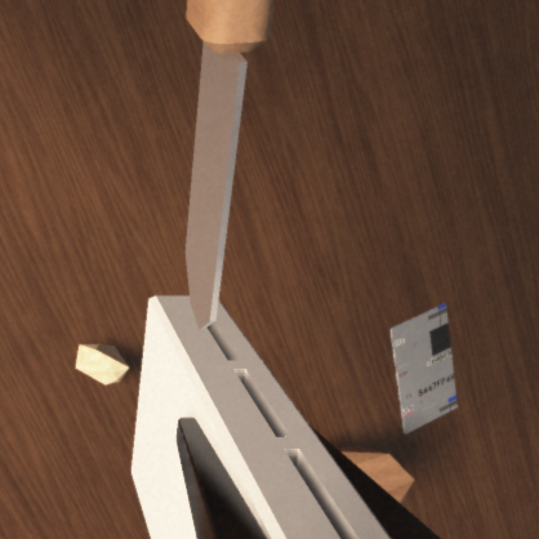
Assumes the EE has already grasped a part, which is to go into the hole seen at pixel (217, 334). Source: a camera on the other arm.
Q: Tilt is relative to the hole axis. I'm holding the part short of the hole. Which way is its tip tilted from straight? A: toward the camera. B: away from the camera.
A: B
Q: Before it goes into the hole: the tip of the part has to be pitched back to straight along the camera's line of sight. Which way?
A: Toward the lens
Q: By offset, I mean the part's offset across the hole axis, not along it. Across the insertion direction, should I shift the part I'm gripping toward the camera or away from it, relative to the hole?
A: I should shift it away from the camera.
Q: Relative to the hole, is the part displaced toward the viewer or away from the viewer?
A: Toward the viewer
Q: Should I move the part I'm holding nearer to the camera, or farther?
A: I should move it farther.
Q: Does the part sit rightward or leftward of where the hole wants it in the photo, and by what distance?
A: Leftward, 5.1 mm
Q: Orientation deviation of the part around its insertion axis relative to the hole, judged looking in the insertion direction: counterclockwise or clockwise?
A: clockwise
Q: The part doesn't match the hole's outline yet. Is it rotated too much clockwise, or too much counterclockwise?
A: It's rotated too much clockwise.
